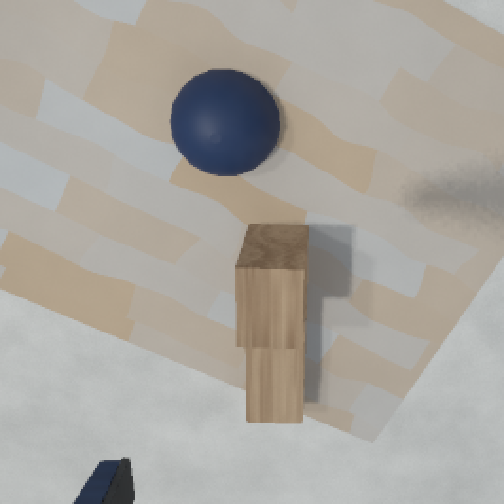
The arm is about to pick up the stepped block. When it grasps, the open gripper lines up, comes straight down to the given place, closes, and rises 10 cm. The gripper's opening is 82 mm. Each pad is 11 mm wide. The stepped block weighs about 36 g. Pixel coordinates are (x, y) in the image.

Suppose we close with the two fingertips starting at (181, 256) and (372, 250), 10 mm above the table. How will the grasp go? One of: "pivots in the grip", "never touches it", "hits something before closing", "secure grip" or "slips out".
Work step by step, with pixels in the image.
Way in: clear.
The fingers overlap it by 29 mm from their tips.
Width at the pads: 26 mm
Once gripped, the pads press on it head-on.
Weight: about 36 g
Center of mass: (275, 315), 28 mm horizontally from the middle of where it's gripped
The pads can hold that.
Answer: secure grip
